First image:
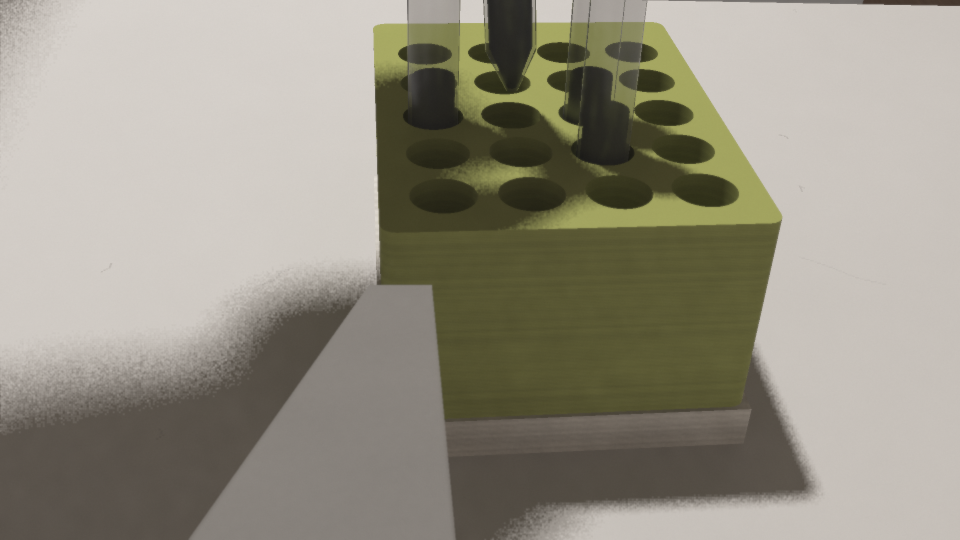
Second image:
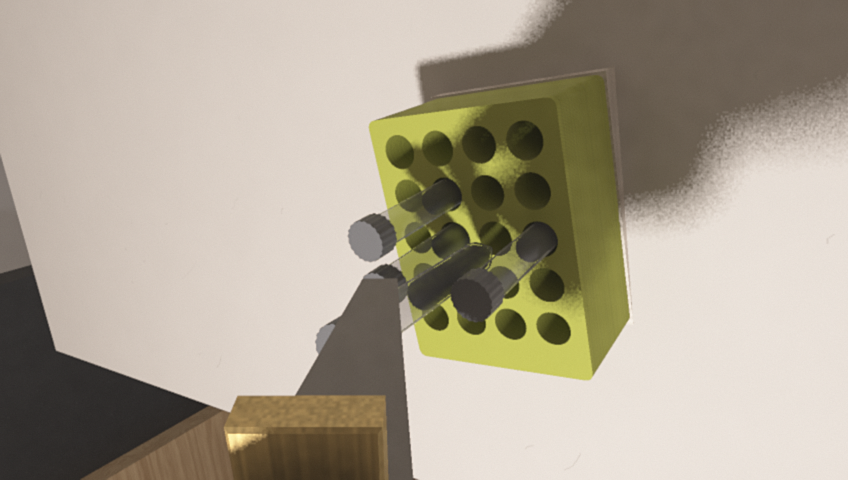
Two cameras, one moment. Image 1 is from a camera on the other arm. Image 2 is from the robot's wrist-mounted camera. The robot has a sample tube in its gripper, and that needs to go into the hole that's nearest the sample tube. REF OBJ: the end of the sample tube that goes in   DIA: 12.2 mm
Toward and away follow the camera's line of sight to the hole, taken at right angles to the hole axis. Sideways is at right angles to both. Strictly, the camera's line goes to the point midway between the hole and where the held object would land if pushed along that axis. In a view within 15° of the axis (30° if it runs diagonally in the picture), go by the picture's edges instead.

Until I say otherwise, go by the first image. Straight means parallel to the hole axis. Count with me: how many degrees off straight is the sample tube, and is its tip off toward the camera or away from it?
6 degrees, away from the camera.
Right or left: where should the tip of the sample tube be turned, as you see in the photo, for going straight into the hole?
left
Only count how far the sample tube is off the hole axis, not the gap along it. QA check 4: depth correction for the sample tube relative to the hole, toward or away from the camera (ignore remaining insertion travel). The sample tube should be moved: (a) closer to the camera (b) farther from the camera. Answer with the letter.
a
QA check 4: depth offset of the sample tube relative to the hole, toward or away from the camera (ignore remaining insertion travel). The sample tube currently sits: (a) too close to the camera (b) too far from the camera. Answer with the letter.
b
